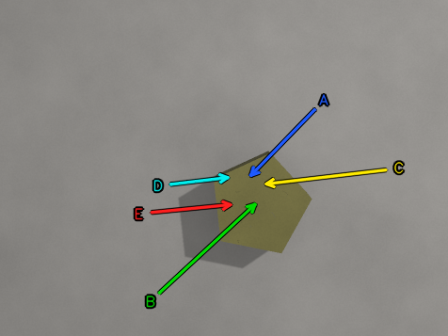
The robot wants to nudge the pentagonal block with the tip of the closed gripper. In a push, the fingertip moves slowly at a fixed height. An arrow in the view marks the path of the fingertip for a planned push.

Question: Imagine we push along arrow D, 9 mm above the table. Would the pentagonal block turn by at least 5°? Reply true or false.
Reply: true
